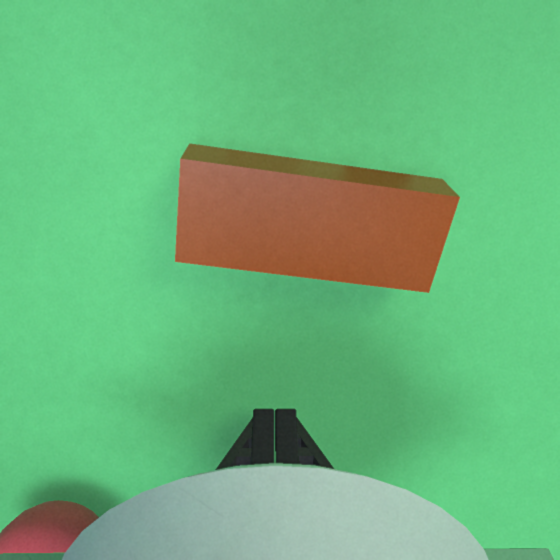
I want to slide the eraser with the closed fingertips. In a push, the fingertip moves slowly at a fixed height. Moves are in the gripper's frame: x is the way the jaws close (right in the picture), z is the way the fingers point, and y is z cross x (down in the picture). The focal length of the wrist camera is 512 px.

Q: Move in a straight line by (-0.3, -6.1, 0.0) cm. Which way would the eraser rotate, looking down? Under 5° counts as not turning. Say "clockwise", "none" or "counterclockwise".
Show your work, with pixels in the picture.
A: The push goes from (274, 419) to (259, 216).
In the picture, it goes mostly up.
The center of mass is at (311, 219).
The push's line passes left of the center of mass.
Pushing up, left of the center of mass, turns it clockwise.
Answer: clockwise

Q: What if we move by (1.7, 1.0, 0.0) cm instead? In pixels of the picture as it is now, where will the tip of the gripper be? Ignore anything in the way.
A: (333, 444)

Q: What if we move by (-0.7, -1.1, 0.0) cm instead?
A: (247, 389)

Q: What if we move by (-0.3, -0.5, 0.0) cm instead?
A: (263, 406)

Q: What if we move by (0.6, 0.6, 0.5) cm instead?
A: (296, 422)

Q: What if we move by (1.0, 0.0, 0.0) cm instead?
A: (309, 419)

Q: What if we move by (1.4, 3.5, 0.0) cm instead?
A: (319, 502)
